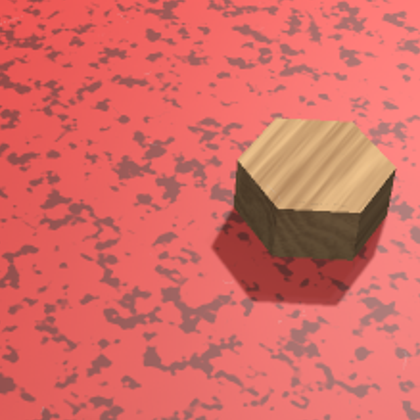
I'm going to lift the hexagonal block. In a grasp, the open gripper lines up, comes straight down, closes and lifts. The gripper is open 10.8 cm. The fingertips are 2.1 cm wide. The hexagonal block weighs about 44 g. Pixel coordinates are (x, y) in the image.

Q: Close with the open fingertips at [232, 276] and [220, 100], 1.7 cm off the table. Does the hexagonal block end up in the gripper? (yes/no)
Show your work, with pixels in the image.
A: Way in: clear.
The fingers overlap it by 1.0 cm from their tips.
They meet a corner or a slope.
That's too steep for friction to hold.
Answer: no
